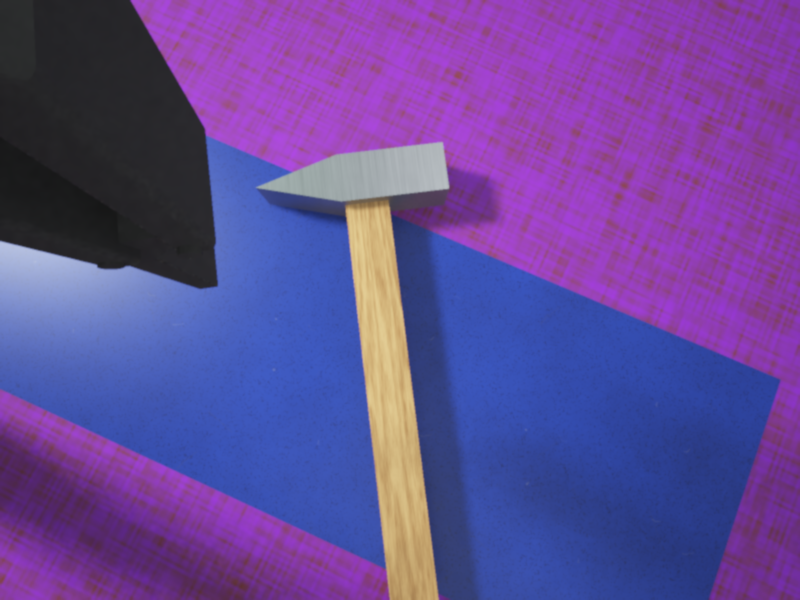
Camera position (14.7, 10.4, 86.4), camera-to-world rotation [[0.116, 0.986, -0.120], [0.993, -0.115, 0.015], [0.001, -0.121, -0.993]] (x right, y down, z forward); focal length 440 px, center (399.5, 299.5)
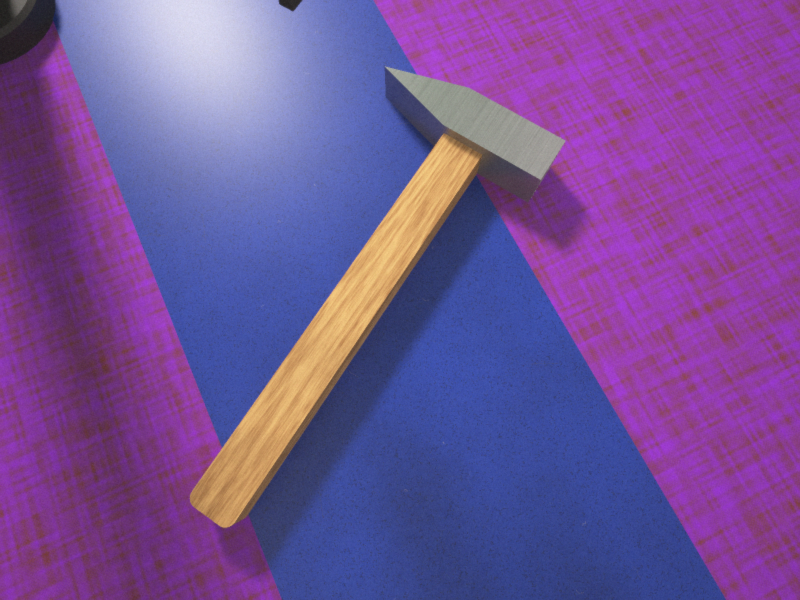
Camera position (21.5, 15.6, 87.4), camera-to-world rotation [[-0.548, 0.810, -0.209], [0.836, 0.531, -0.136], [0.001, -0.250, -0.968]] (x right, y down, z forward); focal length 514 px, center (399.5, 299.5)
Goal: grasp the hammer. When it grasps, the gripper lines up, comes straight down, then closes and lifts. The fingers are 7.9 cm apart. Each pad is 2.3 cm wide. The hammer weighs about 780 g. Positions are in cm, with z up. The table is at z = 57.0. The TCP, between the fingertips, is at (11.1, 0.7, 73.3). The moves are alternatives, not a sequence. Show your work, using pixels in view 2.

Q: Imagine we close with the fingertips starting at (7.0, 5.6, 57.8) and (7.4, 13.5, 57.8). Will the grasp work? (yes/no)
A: Open fingertips: (392, 149) and (494, 217)
Their height above the table: 0.8 cm
Way in: clear.
The fingers overlap it by 1.5 cm from their tips.
Width at the pads: 2.8 cm
Once gripped, the pads press on it head-on.
Weight: about 780 g
Center of mass: (464, 156), 2.0 cm horizontally from the middle of where it's gripped
The pads can hold that.
Answer: yes

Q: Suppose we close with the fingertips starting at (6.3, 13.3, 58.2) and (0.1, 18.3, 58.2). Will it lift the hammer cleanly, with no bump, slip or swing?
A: Open fingertips: (503, 198) and (620, 163)
Their height above the table: 1.2 cm
Way in: clear.
The fingers overlap it by 1.8 cm from their tips.
They meet a corner or a slope.
That's too steep for friction to hold.
Answer: No.

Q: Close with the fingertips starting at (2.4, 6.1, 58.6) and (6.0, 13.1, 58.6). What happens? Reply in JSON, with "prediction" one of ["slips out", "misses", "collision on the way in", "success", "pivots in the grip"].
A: Open fingertips: (437, 93) and (503, 190)
Their height above the table: 1.6 cm
Way in: a finger hits the hammer at (423, 86).
Answer: {"prediction": "collision on the way in"}

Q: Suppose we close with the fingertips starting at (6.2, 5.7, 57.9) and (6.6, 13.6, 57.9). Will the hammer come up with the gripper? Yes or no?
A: Open fingertips: (401, 140) and (503, 207)
Their height above the table: 0.9 cm
Way in: clear.
The fingers overlap it by 1.4 cm from their tips.
Width at the pads: 2.8 cm
Once gripped, the pads press on it head-on.
Weight: about 780 g
Center of mass: (464, 156), 1.2 cm horizontally from the middle of where it's gripped
The pads can hold that.
Answer: Yes
